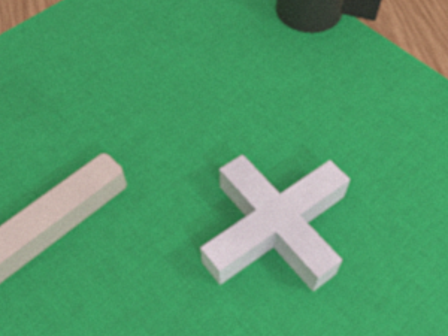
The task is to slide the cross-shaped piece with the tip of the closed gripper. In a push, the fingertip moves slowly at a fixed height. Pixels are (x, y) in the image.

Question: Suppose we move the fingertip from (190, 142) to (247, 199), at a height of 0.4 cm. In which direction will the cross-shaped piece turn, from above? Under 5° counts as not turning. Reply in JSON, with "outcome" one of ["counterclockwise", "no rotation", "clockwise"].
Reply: {"outcome": "no rotation"}
